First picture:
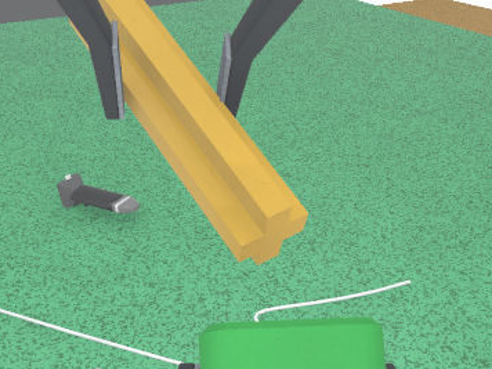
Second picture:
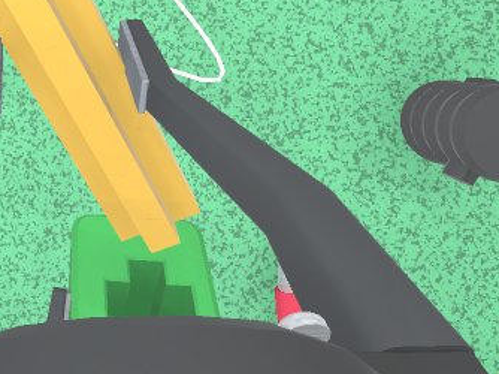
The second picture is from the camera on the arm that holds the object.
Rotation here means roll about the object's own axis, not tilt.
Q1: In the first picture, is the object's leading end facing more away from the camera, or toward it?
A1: toward
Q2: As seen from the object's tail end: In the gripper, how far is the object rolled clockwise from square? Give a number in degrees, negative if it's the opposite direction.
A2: 3.9
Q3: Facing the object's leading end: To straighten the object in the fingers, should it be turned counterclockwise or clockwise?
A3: clockwise
